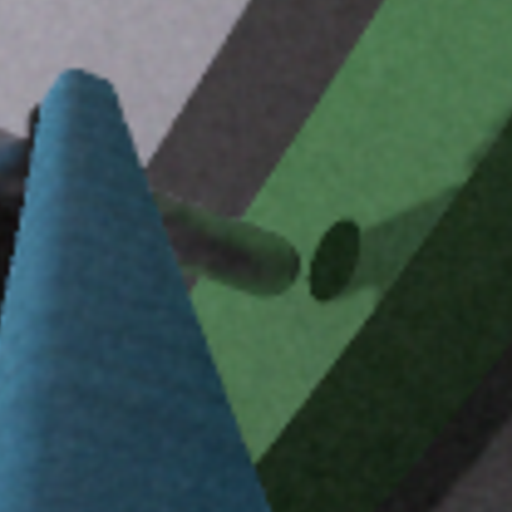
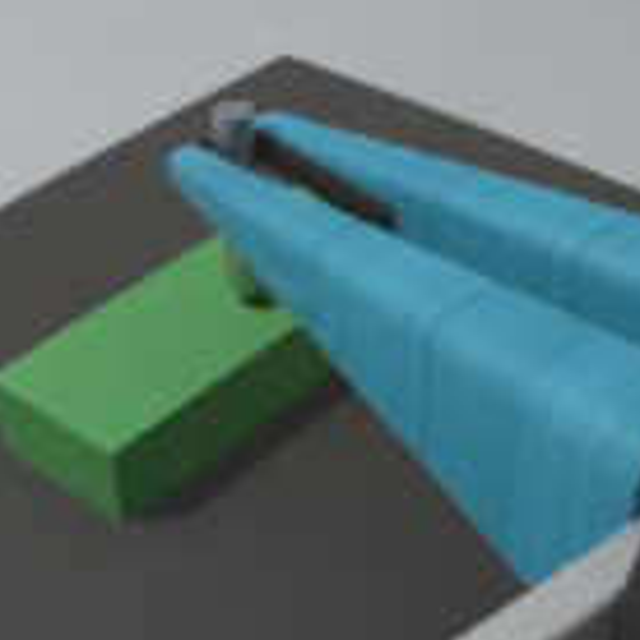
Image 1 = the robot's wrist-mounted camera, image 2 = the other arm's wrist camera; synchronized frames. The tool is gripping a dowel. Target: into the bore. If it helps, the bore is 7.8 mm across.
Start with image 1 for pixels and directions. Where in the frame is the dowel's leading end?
(293, 274)

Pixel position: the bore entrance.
(334, 260)

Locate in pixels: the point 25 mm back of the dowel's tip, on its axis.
(40, 181)

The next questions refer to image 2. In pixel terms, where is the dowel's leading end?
(246, 291)

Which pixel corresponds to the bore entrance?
(264, 295)

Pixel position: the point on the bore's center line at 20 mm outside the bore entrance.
(257, 189)

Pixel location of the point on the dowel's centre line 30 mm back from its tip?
(234, 126)

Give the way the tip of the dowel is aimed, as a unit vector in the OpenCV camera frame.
[0.04, 0.71, 0.70]

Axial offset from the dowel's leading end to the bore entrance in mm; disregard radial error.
2 mm

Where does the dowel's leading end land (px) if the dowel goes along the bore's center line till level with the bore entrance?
(247, 302)

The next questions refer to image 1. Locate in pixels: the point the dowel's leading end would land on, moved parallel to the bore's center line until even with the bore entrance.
(313, 281)

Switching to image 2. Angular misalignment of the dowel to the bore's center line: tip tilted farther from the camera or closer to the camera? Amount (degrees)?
0°

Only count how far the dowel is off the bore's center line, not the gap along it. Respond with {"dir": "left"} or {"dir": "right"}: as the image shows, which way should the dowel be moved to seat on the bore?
{"dir": "right"}

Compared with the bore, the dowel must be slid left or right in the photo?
Right

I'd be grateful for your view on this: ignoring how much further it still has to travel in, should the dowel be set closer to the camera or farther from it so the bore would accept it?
farther

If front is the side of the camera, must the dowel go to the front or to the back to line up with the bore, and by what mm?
To the back, 2 mm.

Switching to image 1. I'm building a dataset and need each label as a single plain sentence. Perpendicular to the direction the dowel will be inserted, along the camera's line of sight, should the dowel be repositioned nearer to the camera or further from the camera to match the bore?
It should be repositioned nearer to the camera.
